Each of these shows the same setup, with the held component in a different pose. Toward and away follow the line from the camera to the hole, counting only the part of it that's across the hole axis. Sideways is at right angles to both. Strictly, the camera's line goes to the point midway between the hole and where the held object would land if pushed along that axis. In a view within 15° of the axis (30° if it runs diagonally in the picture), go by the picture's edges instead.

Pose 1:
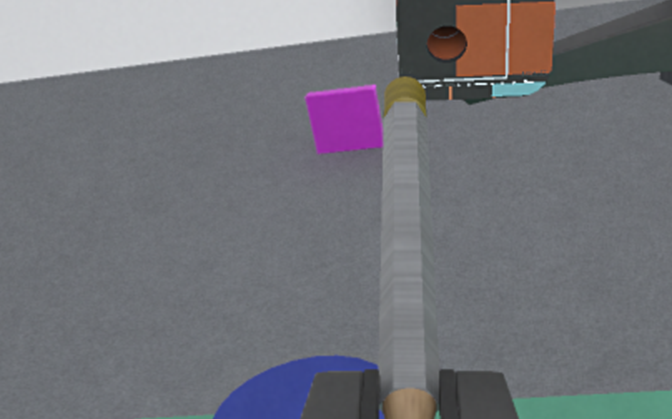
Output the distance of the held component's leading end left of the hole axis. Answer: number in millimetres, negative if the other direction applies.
10
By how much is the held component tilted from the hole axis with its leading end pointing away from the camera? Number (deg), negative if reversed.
0
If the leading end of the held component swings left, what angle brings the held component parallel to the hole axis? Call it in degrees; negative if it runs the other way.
0
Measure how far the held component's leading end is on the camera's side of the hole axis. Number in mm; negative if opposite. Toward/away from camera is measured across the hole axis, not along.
0
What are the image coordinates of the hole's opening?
(447, 44)
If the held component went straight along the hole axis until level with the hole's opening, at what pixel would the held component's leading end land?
(404, 47)
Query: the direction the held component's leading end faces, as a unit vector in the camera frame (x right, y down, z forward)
[0.00, -0.63, 0.77]
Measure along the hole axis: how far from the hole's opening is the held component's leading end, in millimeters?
22 mm

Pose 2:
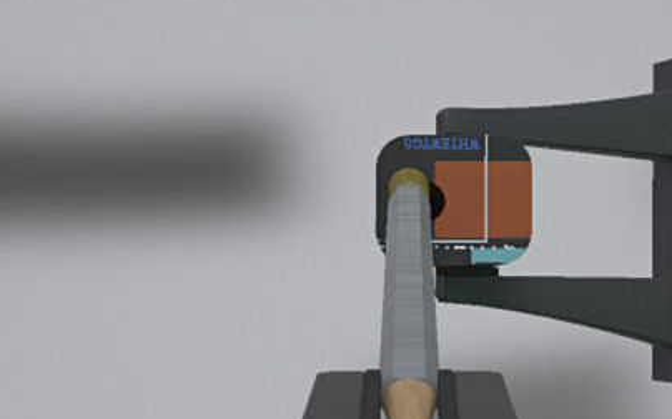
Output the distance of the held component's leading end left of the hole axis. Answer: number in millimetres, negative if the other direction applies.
4
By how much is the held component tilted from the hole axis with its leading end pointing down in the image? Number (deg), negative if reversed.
-25
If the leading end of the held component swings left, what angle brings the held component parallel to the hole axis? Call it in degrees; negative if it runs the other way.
0
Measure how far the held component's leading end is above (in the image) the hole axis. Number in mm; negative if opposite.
3
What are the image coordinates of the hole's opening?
(425, 201)
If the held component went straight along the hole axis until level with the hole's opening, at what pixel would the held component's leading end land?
(408, 187)
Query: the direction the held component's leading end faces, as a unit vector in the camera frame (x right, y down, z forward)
[0.01, -0.42, 0.91]
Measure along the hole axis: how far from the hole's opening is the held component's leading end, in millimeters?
Unclear from nearly end-on: about 0 to 12 mm. A side view would settle it.

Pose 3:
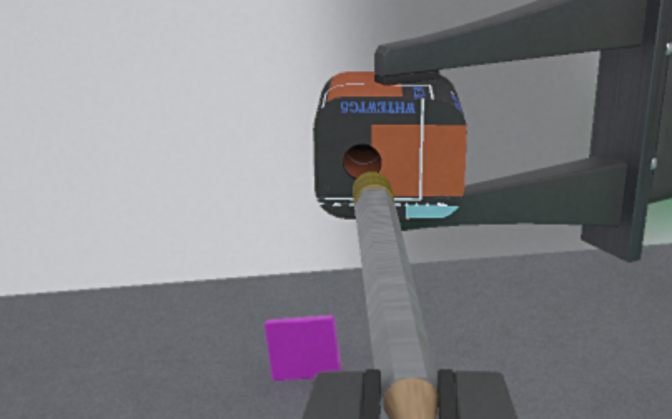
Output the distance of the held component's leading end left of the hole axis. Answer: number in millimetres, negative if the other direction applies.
-2
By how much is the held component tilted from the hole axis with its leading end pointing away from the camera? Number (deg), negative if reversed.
1
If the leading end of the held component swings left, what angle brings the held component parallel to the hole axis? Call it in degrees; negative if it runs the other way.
-4
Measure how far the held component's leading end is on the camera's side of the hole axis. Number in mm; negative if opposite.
-2
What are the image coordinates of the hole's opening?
(362, 162)
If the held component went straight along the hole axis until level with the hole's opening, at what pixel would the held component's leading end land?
(372, 171)
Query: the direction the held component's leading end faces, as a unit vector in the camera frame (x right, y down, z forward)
[-0.08, -0.41, 0.91]
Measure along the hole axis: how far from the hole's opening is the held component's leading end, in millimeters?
12 mm

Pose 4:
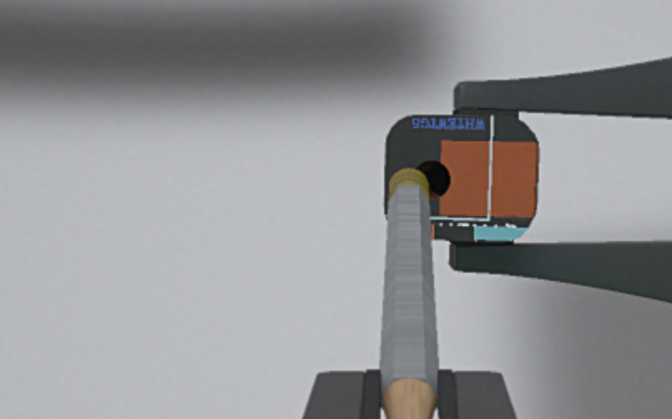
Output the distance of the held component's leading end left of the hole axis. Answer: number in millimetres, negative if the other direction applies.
3
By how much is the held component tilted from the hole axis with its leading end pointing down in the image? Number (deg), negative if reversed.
-18
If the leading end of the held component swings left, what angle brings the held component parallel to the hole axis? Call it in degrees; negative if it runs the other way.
-9
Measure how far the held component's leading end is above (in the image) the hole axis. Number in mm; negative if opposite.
-1
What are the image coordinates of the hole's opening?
(431, 179)
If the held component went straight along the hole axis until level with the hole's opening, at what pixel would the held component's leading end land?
(417, 184)
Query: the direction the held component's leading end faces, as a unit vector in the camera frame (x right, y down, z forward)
[0.01, -0.42, 0.91]
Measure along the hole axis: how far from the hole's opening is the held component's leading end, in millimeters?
Unclear from nearly end-on: about 0 to 22 mm. A side view would settle it.

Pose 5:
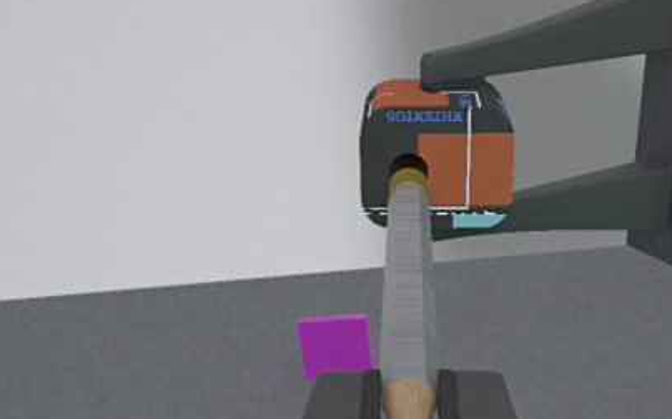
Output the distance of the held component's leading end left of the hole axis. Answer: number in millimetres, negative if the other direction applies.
0
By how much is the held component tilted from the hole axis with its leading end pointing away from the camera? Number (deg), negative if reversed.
0
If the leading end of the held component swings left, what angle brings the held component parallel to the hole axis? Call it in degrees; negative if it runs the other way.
0
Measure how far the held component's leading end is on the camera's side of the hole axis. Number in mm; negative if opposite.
0
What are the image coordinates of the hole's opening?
(408, 172)
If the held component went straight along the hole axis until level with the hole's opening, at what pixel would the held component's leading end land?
(408, 172)
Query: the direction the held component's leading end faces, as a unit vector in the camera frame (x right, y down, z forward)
[0.01, -0.42, 0.91]
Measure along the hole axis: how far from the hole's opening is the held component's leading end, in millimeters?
10 mm

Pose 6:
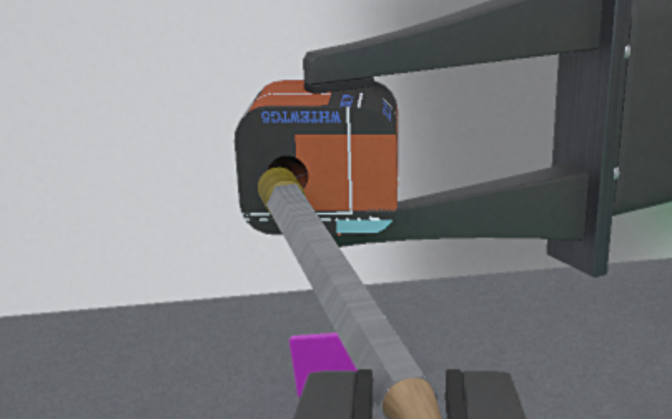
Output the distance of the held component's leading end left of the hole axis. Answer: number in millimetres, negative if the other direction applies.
1
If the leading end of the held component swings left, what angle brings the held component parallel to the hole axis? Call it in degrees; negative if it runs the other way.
-18
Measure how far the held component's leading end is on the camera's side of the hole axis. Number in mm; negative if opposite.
-2
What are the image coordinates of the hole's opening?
(287, 175)
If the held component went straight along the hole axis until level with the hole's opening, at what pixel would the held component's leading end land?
(278, 179)
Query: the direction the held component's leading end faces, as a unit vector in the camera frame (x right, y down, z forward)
[-0.31, -0.41, 0.86]
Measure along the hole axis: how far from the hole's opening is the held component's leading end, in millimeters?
4 mm
